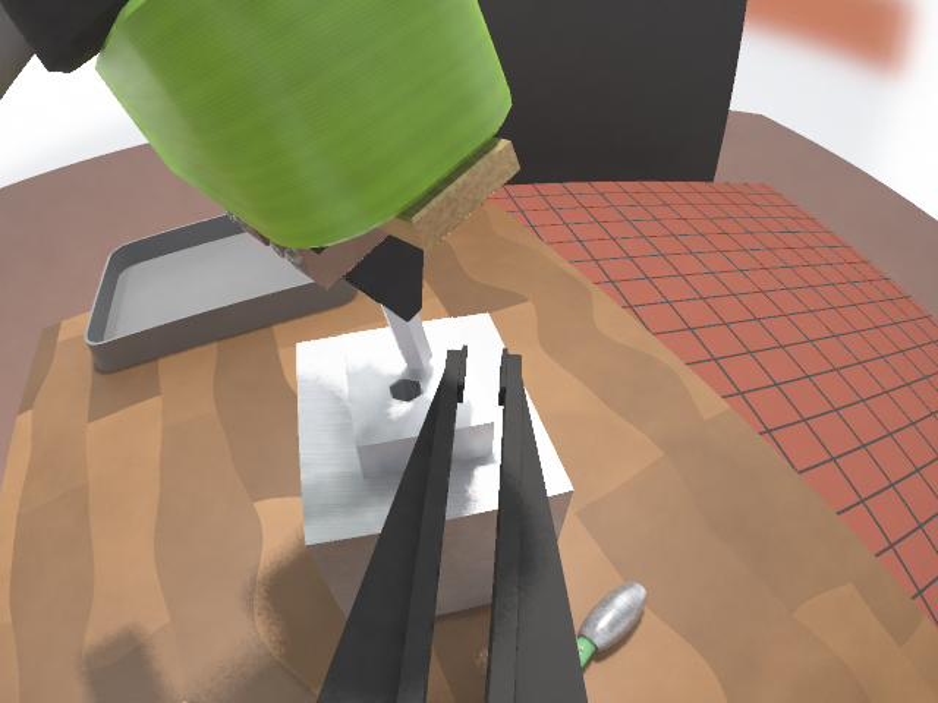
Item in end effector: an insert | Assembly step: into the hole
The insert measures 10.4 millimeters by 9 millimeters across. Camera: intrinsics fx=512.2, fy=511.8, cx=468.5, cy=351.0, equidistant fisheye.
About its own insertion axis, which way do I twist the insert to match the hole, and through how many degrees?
Clockwise, through 12 degrees.
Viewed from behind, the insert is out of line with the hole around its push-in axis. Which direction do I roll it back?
Clockwise
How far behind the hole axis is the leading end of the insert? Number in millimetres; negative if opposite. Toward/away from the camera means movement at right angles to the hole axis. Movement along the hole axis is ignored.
10.1
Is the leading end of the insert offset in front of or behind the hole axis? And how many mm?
10.1 mm behind
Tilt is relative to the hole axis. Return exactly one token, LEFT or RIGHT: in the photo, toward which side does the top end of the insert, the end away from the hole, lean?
LEFT
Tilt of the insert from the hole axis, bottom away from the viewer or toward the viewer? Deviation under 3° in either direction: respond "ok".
away
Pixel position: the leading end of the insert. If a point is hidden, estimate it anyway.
(418, 358)
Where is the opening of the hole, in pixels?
(406, 389)
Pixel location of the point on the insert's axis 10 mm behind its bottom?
(411, 339)
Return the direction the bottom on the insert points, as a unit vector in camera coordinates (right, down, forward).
[0.15, 0.61, 0.78]
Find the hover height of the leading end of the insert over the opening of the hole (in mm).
3.5
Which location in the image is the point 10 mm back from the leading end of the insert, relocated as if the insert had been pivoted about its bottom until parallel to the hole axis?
(416, 334)
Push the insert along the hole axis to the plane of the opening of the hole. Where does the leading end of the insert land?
(418, 366)
